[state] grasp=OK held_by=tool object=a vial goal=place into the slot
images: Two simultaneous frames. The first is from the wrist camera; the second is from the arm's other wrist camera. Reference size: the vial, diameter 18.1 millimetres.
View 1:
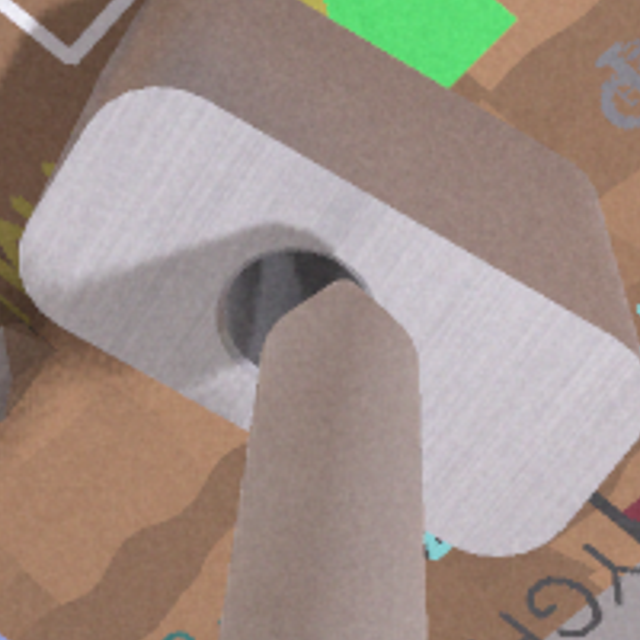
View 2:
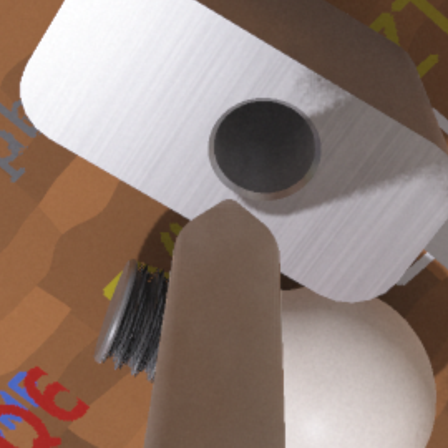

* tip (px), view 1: [343, 295]
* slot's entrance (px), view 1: [297, 319]
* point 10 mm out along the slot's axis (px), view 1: [292, 361]
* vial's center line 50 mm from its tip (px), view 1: [327, 564]
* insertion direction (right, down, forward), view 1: [0.09, -0.33, 0.94]
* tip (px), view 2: [229, 210]
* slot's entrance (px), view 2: [264, 150]
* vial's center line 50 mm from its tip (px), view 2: [218, 386]
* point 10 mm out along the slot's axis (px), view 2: [264, 174]
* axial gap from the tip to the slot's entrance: 8 mm
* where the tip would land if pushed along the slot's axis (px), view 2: [230, 189]
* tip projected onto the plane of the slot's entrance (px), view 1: [345, 263]

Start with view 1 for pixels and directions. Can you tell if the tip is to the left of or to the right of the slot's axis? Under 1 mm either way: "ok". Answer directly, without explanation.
right

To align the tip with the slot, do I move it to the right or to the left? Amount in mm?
left, 6 mm

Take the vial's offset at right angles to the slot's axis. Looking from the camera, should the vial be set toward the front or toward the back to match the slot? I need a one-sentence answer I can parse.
It should be set toward the back.

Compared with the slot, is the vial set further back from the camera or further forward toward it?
Further forward

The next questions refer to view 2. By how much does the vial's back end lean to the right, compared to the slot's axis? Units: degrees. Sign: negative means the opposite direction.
0.0

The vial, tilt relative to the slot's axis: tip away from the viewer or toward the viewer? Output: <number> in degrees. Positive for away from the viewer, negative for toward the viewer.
0.0
